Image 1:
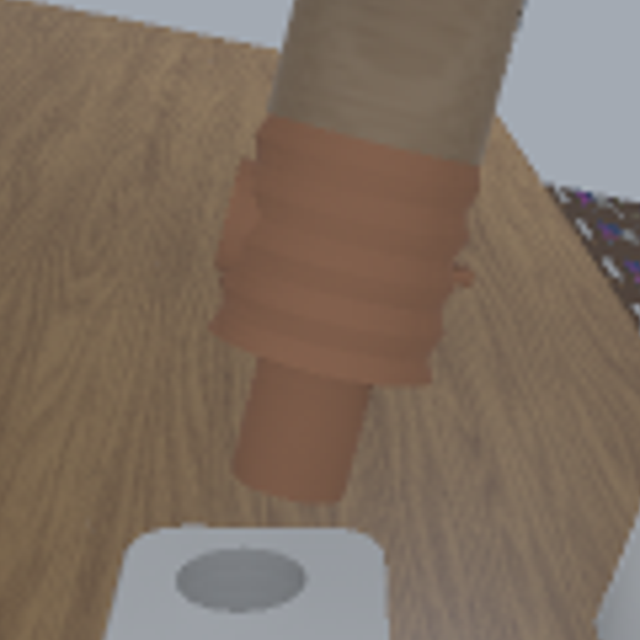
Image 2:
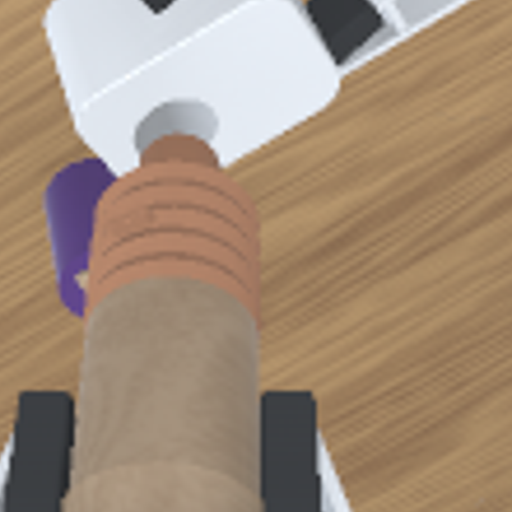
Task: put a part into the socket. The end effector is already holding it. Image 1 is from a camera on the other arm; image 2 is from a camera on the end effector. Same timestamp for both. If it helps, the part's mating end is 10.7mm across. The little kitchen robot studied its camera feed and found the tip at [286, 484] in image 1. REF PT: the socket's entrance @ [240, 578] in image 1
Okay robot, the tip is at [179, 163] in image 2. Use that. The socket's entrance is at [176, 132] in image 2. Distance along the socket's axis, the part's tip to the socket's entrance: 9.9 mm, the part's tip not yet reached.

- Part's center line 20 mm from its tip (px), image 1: [340, 272]
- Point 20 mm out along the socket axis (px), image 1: [235, 382]
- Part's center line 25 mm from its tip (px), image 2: [173, 294]
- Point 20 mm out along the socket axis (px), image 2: [216, 235]
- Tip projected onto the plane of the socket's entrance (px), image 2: [160, 114]
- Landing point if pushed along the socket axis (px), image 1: [288, 579]
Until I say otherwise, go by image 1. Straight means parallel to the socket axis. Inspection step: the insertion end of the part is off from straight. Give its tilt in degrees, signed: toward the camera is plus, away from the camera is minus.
11°
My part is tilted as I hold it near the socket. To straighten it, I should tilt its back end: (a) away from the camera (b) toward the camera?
b
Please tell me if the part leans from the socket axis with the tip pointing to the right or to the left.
Left
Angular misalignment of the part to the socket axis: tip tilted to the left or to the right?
Left
